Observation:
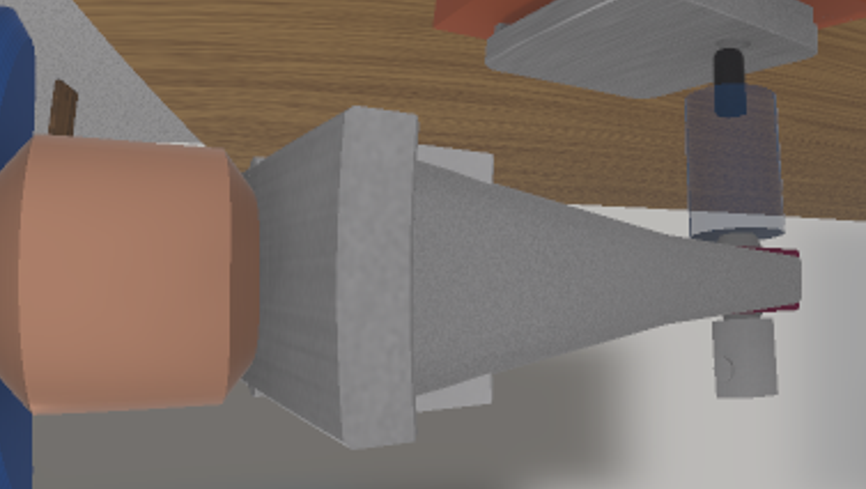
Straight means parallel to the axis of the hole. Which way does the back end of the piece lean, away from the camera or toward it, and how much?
Toward the camera, 5 degrees.
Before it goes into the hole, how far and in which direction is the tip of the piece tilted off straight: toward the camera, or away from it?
5° away from the camera
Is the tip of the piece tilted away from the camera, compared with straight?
Yes
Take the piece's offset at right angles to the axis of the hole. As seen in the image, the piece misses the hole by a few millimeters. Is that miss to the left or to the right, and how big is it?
To the left, 1.0 mm
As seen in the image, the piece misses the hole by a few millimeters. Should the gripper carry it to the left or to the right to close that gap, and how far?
To the right, 1.0 mm
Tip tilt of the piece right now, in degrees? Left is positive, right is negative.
+3°
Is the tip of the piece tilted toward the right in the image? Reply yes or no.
no
